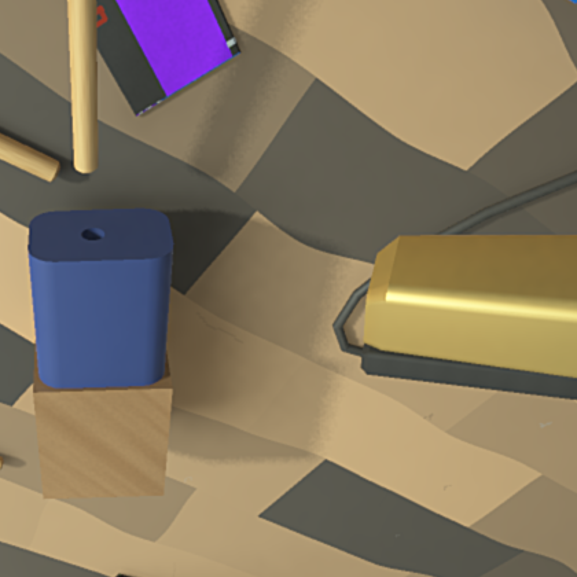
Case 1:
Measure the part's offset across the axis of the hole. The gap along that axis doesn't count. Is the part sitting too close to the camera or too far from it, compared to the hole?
Too far
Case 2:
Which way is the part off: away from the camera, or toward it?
away
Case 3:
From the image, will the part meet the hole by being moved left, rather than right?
No
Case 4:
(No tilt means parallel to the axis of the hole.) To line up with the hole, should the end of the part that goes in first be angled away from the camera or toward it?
toward
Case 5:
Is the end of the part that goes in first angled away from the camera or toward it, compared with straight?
away
